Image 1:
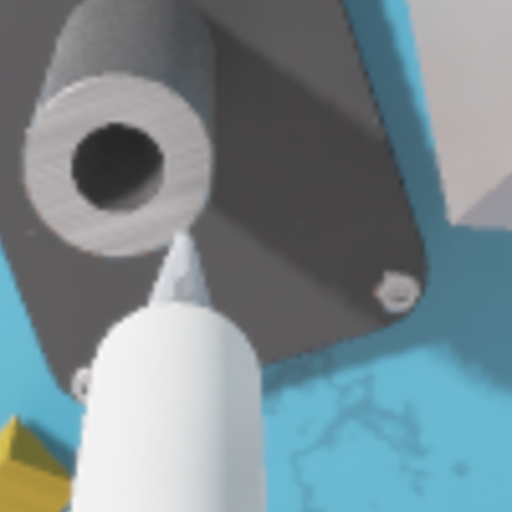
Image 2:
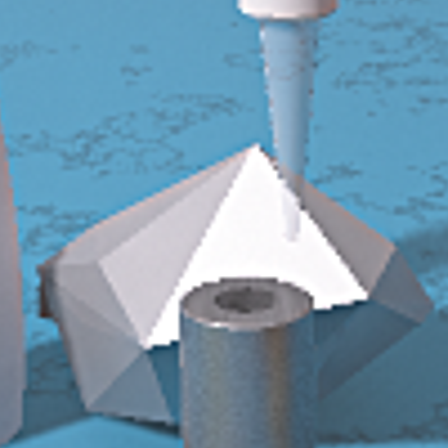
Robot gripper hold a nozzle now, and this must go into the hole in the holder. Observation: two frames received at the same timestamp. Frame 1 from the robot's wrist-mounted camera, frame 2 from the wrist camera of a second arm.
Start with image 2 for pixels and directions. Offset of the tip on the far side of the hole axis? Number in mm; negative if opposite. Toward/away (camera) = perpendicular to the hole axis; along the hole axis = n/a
5.7
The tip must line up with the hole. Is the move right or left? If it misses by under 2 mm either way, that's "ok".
left
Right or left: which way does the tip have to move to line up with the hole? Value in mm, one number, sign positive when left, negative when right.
7.6
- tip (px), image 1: (183, 240)
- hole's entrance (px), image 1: (118, 168)
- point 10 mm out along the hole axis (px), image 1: (113, 196)
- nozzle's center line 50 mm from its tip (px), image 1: (173, 435)
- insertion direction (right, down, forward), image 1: [0.02, -0.27, 0.96]
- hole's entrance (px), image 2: (246, 299)
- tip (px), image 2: (292, 240)
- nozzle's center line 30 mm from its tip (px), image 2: (289, 60)
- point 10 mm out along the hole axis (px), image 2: (245, 241)
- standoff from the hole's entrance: 8.0 mm
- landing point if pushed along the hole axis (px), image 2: (292, 286)
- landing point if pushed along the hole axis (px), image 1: (185, 216)
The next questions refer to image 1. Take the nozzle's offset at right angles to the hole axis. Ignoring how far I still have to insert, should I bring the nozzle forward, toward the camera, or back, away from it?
I should bring it forward.
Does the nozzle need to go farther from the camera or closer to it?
Closer to the camera, by 4.9 mm.
